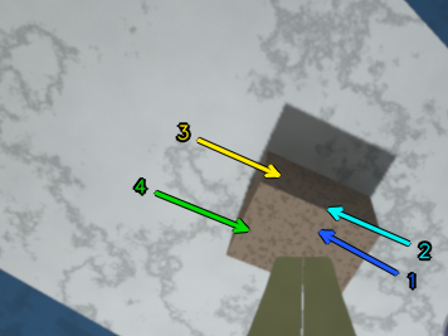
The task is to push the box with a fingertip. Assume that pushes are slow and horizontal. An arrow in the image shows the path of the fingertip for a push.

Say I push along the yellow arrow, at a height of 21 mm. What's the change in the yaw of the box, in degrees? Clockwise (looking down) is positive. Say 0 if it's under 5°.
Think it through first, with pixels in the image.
The push goes from (199, 140) to (277, 174).
In the image, it goes mostly right.
The center of mass is at (303, 224).
The push's line passes above the center of mass.
Pushing right, above the center of mass, turns it clockwise.
Answer: 15
